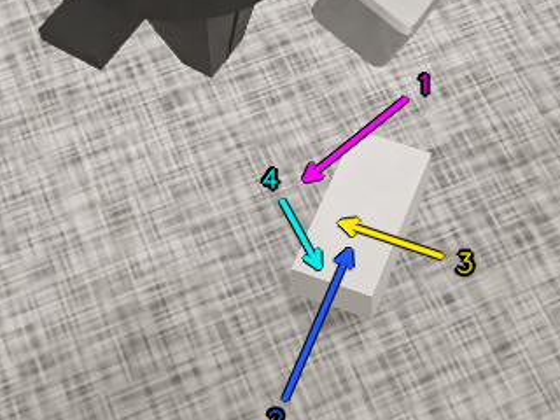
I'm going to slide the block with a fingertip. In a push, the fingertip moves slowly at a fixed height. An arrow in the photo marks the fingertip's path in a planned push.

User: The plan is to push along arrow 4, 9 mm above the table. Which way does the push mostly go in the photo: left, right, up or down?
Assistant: down

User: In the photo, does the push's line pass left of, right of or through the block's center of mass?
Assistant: Left of it

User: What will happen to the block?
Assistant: It slides, and turns counterclockwise by about 25° (seen from above).
